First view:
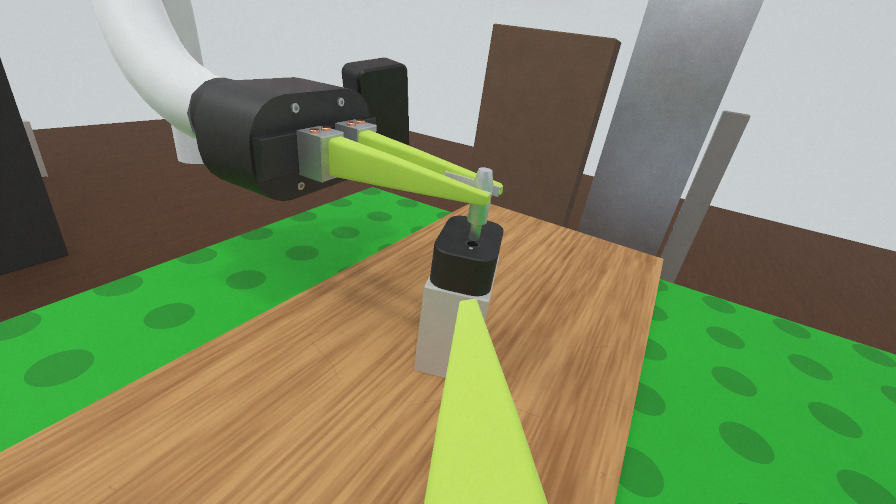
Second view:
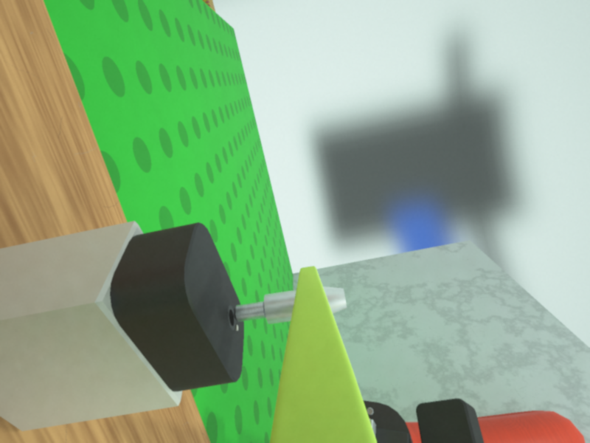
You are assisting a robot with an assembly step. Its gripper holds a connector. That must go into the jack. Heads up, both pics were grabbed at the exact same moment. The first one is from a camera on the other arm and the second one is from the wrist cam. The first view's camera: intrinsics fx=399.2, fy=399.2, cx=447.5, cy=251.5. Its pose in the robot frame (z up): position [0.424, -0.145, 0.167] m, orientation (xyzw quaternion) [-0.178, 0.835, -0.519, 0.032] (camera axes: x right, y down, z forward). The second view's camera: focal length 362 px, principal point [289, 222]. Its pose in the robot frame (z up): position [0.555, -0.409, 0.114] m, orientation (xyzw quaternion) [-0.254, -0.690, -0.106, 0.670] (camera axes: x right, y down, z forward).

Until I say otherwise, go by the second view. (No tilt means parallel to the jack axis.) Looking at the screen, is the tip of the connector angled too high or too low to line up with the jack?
Too high
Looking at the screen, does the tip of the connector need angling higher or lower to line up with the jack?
Lower
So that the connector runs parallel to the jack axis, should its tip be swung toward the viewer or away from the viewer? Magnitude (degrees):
Away, 1 degree
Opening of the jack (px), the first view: [472, 244]
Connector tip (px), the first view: [473, 240]
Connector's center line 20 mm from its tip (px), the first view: [479, 204]
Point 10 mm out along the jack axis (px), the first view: [475, 226]
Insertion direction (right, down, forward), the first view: [-0.13, 0.88, 0.46]
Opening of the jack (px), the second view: [231, 317]
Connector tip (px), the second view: [235, 313]
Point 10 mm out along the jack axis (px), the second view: [260, 312]
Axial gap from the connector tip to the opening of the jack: 1.7 mm
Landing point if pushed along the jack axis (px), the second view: [230, 314]
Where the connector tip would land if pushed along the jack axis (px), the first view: [473, 243]
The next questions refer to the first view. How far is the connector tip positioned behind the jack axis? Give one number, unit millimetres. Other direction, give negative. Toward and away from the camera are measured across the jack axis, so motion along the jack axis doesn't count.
1.4
